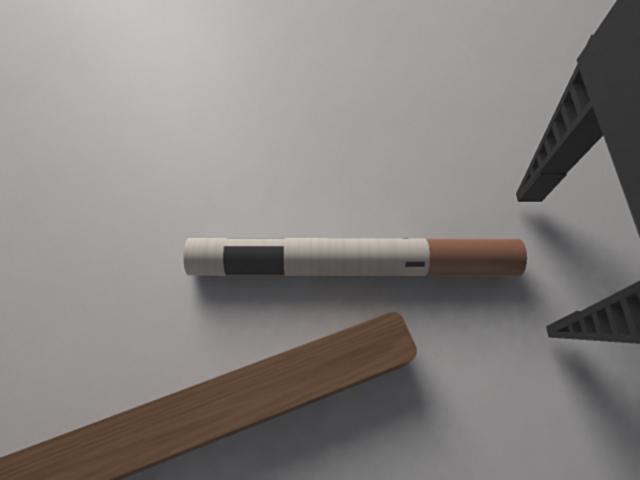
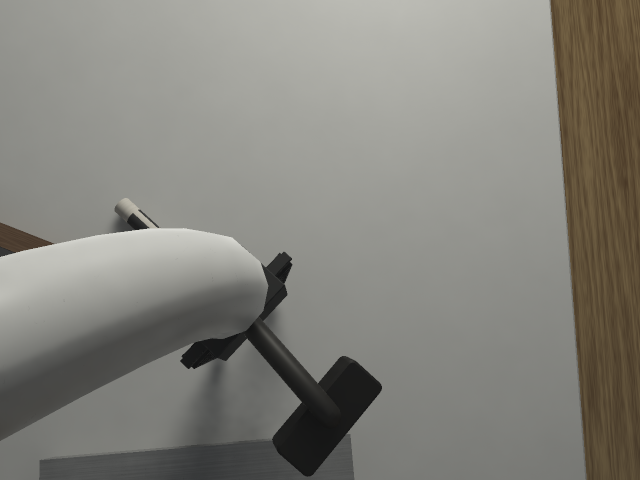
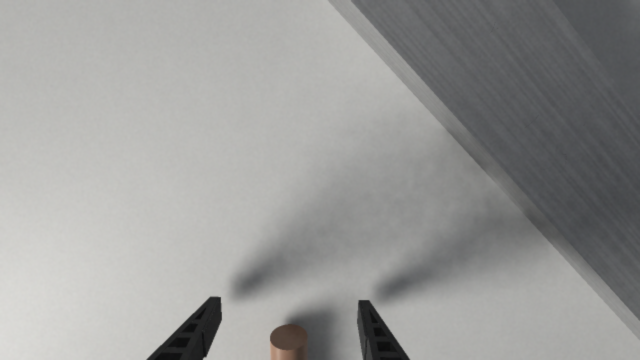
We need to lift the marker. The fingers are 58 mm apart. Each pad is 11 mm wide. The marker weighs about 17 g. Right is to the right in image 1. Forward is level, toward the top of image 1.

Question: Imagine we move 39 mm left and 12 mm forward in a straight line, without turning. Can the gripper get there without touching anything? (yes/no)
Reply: yes
